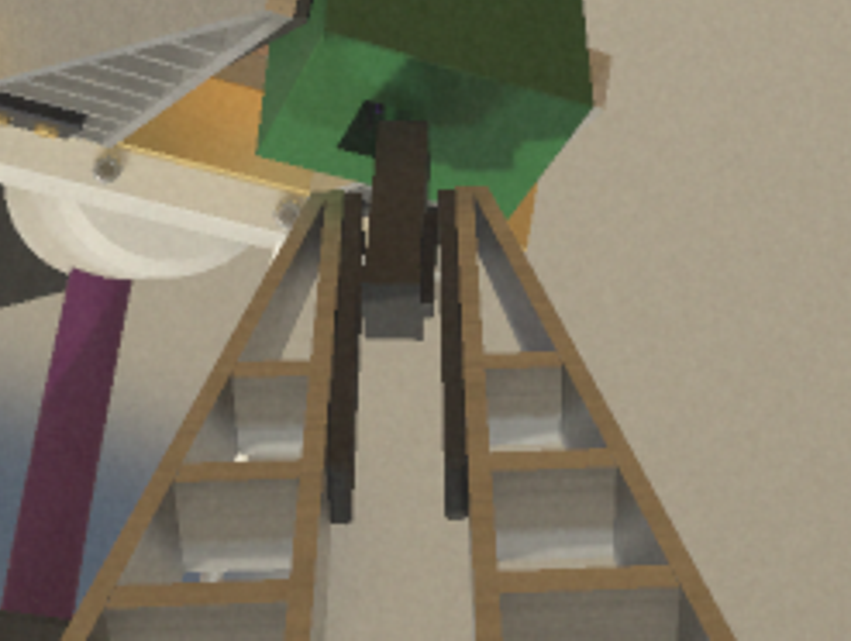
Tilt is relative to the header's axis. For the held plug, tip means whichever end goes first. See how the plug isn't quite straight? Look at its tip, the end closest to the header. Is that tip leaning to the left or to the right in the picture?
Right

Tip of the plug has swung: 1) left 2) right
2

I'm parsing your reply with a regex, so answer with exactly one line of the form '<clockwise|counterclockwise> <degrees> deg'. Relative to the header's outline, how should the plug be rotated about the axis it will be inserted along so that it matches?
clockwise 24 deg

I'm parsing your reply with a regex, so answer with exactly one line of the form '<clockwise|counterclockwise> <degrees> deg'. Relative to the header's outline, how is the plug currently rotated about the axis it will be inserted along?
counterclockwise 24 deg

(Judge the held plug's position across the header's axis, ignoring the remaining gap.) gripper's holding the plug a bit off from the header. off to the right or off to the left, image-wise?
to the right
